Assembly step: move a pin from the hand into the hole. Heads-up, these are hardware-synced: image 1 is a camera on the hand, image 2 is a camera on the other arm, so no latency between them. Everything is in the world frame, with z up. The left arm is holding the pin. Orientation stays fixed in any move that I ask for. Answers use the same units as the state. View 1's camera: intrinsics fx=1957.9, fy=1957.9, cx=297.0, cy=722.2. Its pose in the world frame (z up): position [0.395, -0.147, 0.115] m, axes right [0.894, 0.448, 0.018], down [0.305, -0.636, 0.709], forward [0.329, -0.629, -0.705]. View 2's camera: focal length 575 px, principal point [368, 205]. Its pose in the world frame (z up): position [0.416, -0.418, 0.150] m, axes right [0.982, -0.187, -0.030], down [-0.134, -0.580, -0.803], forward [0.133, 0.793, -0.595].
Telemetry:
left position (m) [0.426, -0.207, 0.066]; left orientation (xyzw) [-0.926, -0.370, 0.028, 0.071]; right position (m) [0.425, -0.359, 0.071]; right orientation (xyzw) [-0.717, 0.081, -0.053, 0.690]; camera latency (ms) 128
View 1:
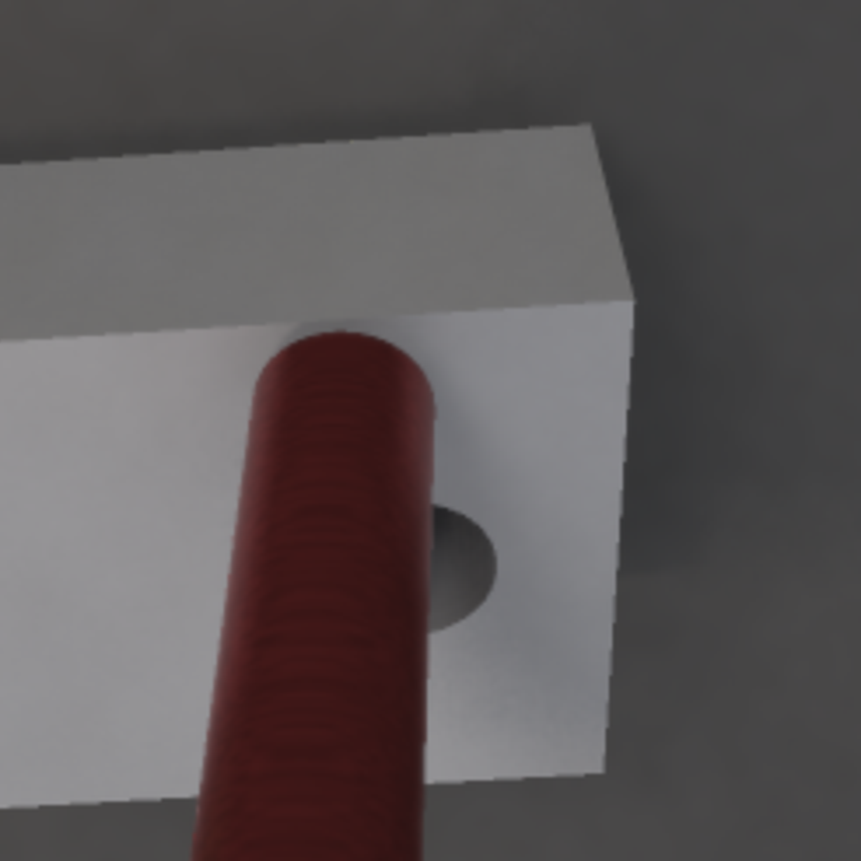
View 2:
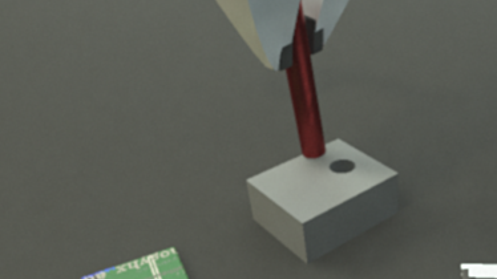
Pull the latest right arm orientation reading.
[-0.717, 0.081, -0.053, 0.690]

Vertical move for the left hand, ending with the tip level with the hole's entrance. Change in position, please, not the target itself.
[0.000, 0.000, -0.002]

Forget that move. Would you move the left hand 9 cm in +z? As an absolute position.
[0.426, -0.207, 0.156]
